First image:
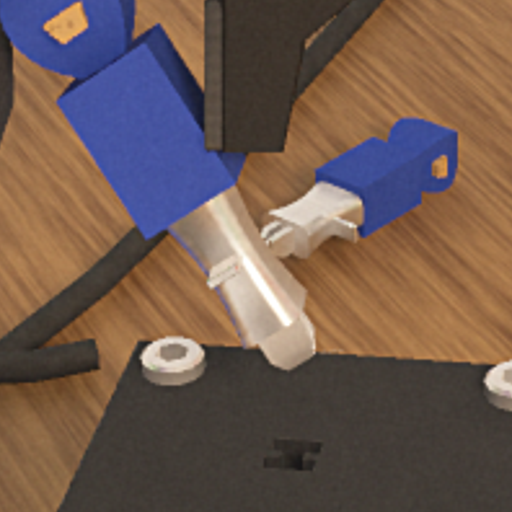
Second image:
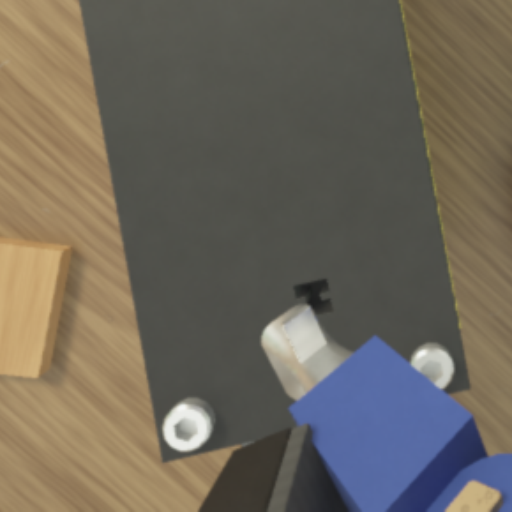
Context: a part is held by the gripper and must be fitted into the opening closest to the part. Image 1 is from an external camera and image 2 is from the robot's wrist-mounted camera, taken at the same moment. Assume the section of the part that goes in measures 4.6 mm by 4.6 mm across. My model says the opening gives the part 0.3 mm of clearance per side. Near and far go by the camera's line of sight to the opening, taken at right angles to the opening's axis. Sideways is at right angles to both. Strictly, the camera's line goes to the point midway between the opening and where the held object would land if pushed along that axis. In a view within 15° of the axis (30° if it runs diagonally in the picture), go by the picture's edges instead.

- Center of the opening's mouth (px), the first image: [292, 454]
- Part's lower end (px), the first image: [301, 359]
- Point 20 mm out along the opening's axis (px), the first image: [284, 285]
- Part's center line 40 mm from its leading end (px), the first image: [78, 16]
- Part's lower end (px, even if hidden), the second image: [285, 335]
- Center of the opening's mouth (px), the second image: [313, 298]
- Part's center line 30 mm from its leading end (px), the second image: [413, 477]
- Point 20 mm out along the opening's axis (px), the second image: [280, 365]
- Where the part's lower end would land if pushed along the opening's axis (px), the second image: [304, 300]
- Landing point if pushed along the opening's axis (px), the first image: [305, 455]
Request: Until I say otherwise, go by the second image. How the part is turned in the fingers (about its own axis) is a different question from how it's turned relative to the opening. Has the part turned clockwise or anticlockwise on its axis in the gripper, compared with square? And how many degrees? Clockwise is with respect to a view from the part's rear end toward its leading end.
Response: Clockwise, 3 deg
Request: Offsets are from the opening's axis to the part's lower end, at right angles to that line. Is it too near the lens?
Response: No
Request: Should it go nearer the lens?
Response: Yes
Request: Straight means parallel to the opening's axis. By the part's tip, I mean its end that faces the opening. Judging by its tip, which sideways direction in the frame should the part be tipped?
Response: Right
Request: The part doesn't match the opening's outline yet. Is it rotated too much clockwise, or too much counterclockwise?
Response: It's rotated too much counterclockwise.
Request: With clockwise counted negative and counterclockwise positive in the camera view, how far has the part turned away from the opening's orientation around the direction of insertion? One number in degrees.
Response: +13°
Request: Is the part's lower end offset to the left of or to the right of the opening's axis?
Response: Left
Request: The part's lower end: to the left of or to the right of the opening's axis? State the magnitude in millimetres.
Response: Left, 1.1 mm
